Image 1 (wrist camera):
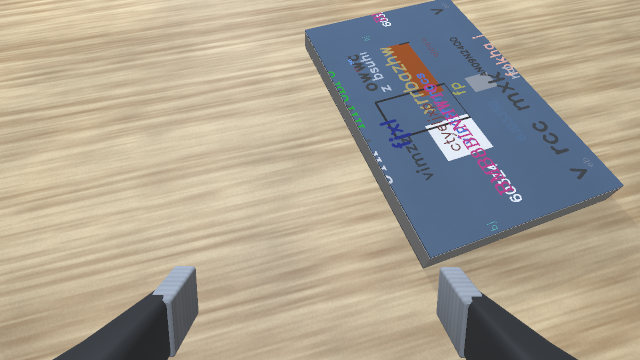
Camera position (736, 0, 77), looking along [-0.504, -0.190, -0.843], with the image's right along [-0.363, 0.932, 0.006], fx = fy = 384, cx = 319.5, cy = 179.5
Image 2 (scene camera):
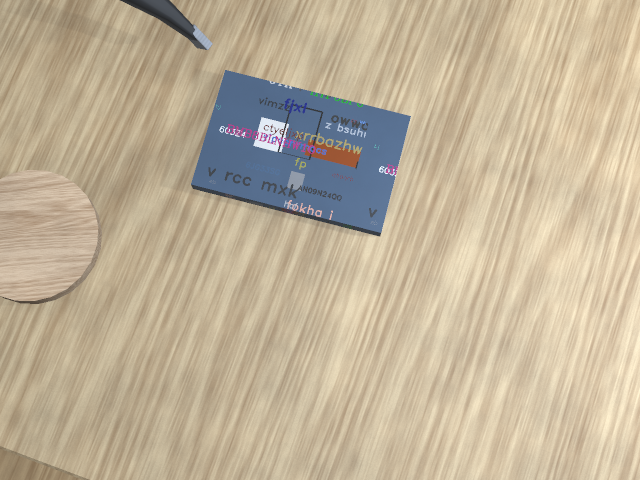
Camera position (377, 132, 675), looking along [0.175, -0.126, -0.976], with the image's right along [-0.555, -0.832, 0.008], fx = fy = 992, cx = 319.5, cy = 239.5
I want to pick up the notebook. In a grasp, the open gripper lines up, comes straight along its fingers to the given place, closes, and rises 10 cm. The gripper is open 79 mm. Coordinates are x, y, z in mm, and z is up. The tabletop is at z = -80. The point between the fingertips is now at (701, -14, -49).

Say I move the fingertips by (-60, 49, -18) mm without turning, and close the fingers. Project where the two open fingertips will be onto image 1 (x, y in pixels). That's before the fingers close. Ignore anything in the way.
(384, 213) and (570, 214)

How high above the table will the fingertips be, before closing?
13 mm

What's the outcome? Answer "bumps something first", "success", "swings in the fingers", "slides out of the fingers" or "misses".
slides out of the fingers

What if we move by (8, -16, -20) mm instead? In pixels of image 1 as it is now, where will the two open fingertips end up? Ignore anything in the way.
(163, 310) and (376, 311)

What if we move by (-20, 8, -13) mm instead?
(252, 259) and (460, 260)

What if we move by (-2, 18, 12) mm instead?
(242, 294) and (509, 295)

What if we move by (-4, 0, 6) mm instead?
(199, 273) and (445, 274)
